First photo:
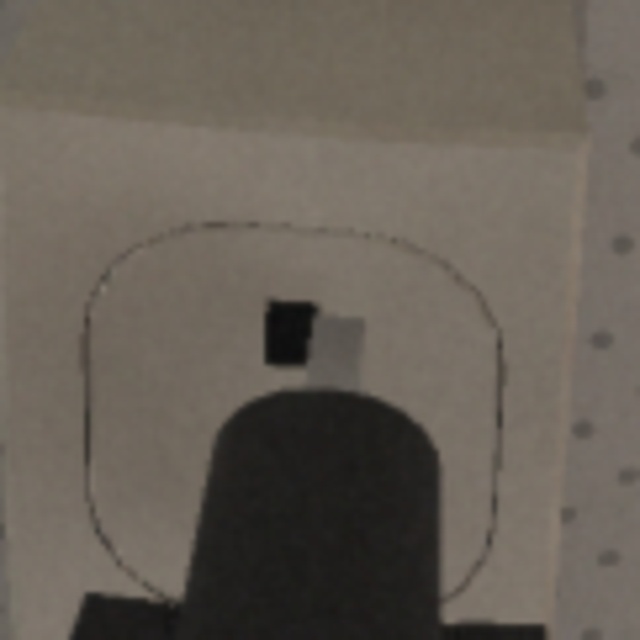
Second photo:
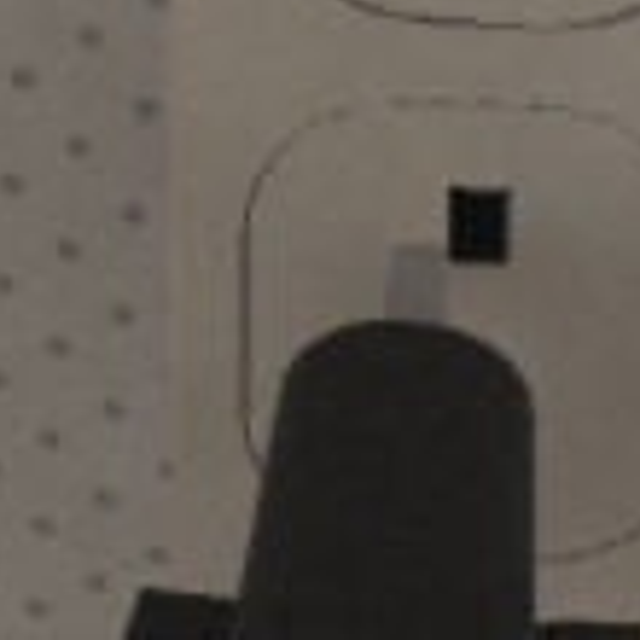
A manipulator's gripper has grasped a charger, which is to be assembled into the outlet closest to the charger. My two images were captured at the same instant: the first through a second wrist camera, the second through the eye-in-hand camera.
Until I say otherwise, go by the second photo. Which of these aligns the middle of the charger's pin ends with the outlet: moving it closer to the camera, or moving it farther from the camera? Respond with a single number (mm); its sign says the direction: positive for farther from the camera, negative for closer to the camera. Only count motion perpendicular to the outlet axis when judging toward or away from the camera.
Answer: -2.3
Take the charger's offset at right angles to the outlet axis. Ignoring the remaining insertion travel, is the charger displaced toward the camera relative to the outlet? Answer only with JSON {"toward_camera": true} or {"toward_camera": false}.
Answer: {"toward_camera": false}
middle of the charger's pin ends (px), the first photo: (335, 452)
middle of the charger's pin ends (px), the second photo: (417, 397)
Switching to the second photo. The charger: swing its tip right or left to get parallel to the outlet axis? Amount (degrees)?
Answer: 0°
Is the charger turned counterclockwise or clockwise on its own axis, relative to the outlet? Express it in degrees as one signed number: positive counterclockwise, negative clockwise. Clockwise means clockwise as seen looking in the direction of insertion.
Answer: 0
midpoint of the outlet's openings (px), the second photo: (473, 346)
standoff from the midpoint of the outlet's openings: 4.6 mm
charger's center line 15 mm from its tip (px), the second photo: (405, 510)
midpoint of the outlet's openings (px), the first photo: (290, 439)
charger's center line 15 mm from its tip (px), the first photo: (326, 556)
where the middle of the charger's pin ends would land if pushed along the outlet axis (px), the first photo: (338, 423)
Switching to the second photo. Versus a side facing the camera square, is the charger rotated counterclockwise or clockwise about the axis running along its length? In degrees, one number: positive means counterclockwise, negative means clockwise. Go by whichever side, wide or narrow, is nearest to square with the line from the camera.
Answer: 3
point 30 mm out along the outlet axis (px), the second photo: (460, 579)
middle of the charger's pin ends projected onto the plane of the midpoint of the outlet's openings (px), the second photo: (420, 366)
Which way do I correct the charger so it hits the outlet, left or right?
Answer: right
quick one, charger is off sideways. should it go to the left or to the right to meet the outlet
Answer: to the right
